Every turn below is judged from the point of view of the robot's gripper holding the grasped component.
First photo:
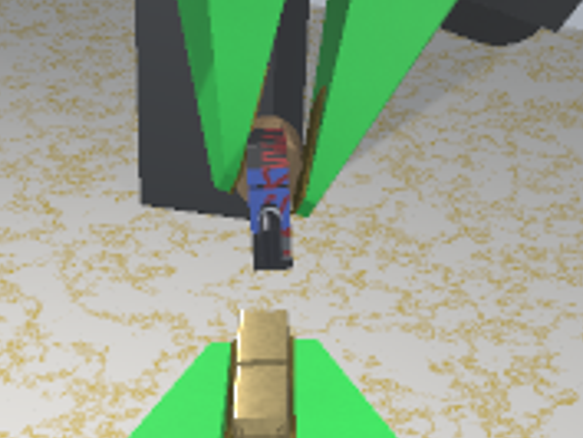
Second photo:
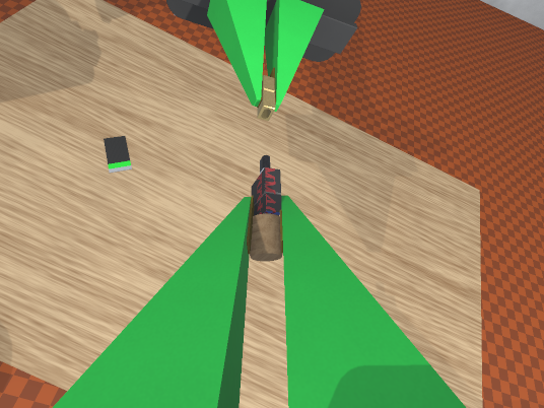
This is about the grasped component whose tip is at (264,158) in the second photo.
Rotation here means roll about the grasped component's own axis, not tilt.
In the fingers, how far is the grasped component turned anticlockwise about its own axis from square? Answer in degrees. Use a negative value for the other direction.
-23

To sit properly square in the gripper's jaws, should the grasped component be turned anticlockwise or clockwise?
Anticlockwise

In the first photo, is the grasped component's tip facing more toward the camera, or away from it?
Toward
